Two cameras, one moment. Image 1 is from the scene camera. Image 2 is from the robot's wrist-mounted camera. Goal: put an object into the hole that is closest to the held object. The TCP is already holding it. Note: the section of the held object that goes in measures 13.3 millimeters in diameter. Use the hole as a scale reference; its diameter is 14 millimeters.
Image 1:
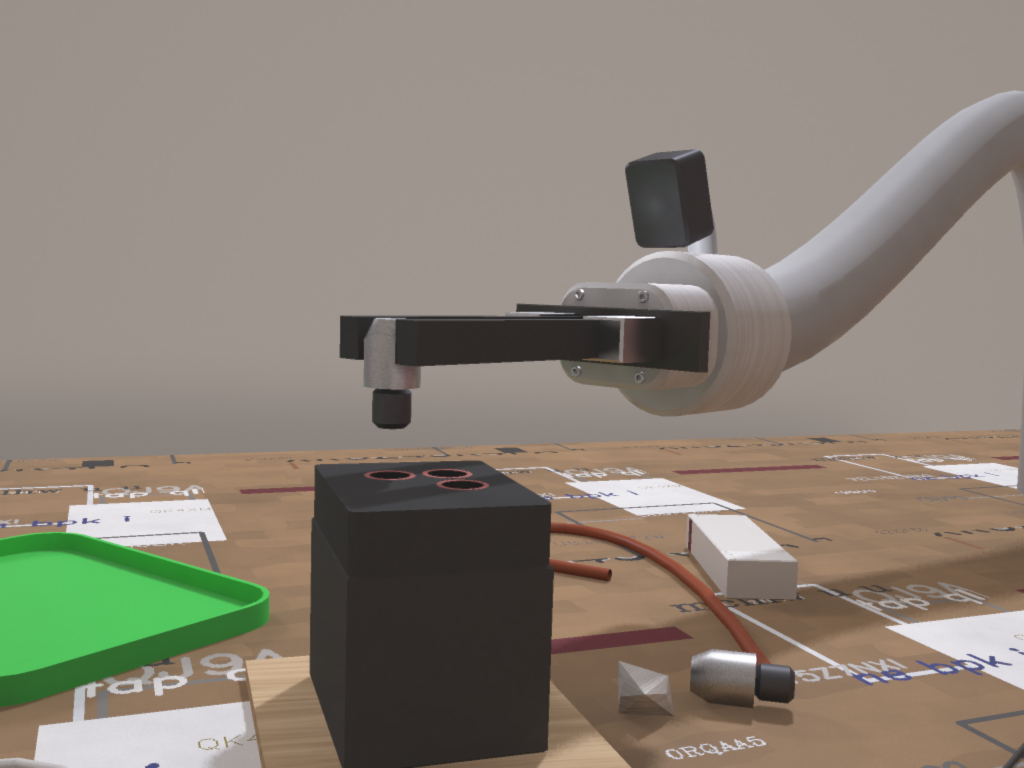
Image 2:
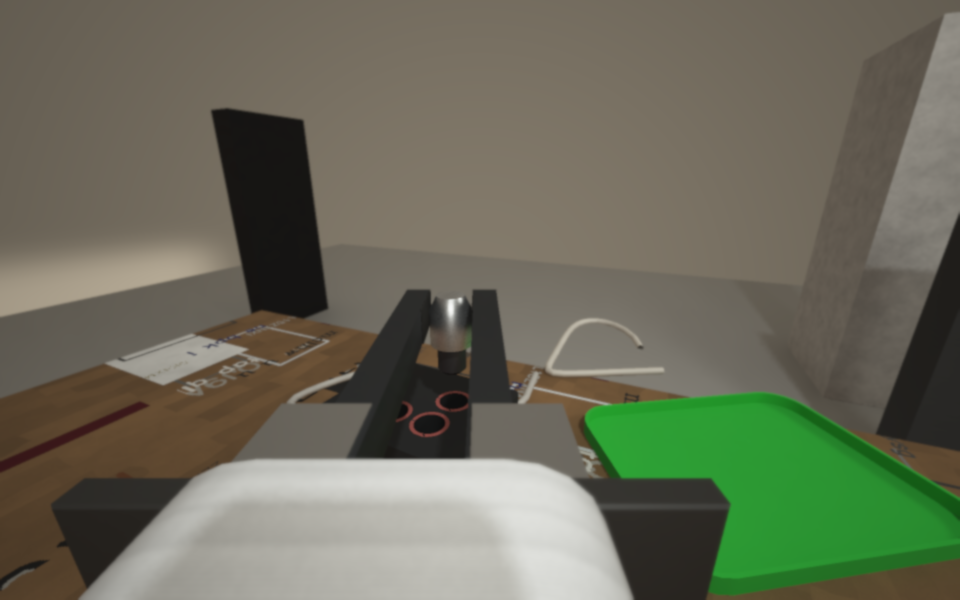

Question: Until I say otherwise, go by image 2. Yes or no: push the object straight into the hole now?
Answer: Yes. It's lined up and straight, so slide it straight in.
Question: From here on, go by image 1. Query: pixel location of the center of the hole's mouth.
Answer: (389,475)
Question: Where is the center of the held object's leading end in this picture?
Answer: (391,427)
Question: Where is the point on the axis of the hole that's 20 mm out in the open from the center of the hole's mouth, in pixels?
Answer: (391,417)
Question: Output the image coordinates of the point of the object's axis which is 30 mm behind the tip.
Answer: (393,339)
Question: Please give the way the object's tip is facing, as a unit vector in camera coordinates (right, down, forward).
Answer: [-0.03, 1.00, 0.09]
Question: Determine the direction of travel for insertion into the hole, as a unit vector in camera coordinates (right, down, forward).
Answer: [-0.03, 1.00, 0.09]
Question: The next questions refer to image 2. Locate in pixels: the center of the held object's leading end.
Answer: (452,370)
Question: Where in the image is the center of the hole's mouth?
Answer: (453,400)
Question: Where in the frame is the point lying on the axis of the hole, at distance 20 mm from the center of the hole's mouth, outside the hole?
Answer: (452,363)
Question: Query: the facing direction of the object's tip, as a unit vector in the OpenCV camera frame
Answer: [0.00, 0.95, 0.31]
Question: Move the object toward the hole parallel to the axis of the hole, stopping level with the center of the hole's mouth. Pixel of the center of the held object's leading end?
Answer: (453,400)
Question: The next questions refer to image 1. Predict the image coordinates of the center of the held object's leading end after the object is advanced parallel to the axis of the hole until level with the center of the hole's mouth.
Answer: (390,475)
